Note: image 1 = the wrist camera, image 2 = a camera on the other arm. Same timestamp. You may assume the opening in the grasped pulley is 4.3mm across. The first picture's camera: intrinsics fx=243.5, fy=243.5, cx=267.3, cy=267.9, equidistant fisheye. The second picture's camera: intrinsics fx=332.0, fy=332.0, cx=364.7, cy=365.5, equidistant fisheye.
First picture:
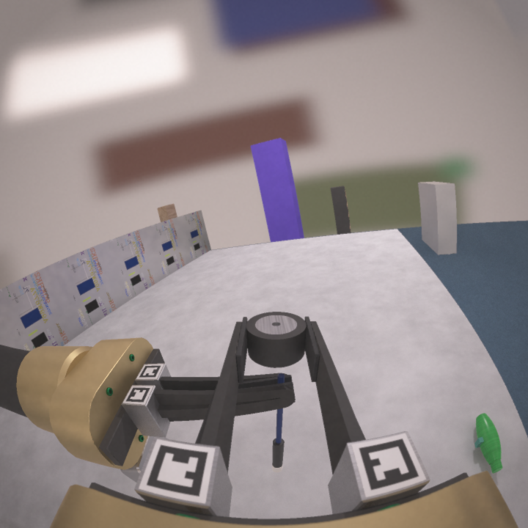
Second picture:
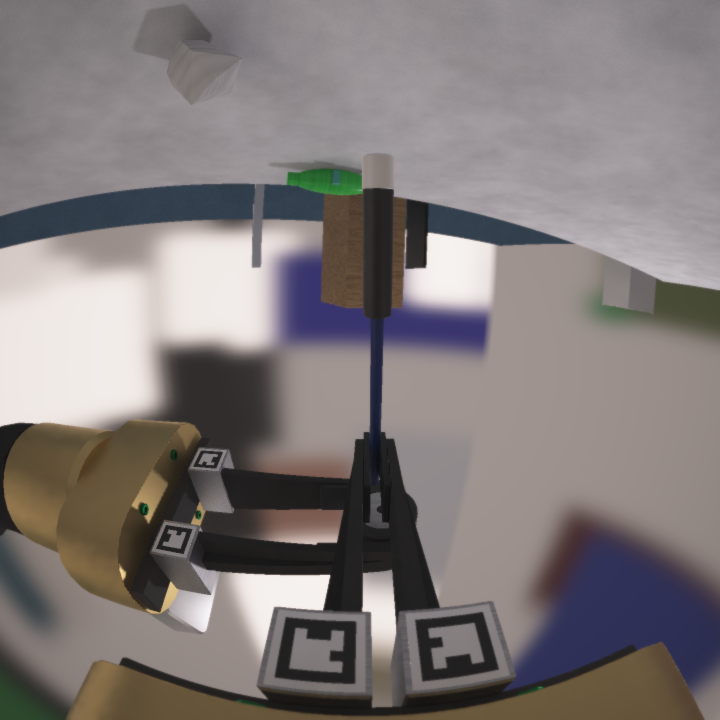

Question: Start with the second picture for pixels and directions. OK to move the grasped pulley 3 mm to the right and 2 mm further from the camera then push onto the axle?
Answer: No. That move goes the wrong way. Shift the grasped pulley 3 mm to the left and 2 mm further from the camera. Then guide it straight on.
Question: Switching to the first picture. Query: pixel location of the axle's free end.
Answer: (281, 374)
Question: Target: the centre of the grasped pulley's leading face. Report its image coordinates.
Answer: (276, 351)
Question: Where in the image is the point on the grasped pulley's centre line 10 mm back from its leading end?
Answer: (276, 335)
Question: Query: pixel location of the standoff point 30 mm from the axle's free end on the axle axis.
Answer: (282, 327)
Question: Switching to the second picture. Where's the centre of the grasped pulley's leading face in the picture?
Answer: (381, 509)
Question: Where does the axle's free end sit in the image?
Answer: (374, 483)
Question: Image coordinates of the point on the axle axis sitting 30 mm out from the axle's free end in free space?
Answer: (372, 528)
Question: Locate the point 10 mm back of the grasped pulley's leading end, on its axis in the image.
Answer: (381, 524)
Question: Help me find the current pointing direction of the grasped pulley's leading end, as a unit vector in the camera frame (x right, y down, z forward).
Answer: [-0.03, -0.91, -0.42]
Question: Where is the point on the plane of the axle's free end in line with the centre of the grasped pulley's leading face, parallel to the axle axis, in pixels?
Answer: (382, 487)
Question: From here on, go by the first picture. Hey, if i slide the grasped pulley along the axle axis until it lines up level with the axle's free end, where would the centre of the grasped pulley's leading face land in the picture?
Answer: (276, 371)
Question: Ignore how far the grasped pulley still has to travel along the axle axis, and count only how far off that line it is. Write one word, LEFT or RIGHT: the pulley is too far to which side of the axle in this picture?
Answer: LEFT
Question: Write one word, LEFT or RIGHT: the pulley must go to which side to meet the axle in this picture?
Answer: RIGHT
